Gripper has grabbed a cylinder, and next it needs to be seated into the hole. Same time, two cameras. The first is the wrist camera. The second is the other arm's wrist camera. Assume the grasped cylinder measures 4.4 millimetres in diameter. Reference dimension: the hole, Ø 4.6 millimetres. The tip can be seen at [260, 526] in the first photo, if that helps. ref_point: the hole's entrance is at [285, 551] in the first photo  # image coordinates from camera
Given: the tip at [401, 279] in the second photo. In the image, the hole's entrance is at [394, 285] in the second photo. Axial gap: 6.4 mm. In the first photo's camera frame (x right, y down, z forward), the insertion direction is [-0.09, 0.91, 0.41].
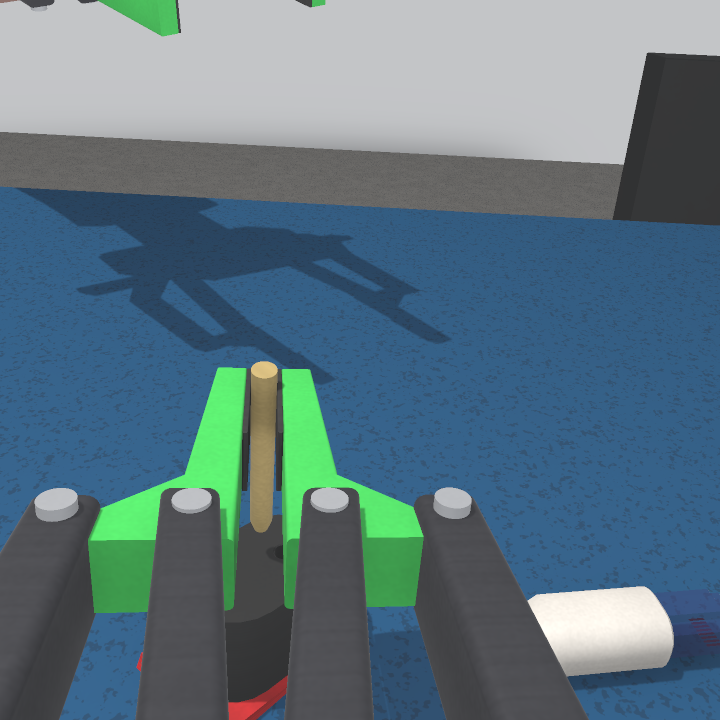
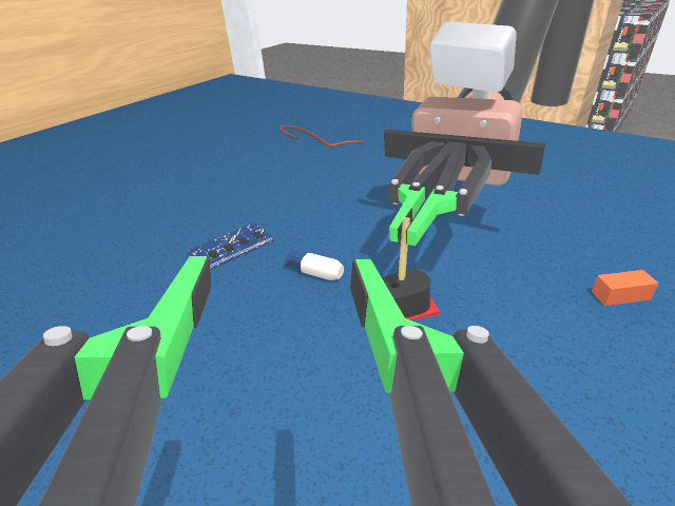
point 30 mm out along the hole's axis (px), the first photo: [293, 423]
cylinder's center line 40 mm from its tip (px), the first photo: [264, 374]
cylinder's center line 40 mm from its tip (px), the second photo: [406, 220]
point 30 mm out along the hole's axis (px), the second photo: [391, 248]
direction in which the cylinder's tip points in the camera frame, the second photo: [-0.01, 0.91, 0.42]
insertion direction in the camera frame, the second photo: [0.13, 0.79, 0.60]
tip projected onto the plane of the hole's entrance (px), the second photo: [401, 286]
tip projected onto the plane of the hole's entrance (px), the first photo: [259, 551]
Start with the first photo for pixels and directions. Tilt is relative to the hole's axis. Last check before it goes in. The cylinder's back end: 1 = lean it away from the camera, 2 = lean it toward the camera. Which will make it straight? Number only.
1
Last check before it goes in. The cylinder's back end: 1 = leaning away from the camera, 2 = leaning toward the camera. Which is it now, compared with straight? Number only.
2
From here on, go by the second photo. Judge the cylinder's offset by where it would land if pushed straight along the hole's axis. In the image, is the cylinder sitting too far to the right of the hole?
Yes
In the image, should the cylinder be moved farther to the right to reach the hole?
No
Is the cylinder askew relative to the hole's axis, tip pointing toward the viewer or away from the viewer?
toward
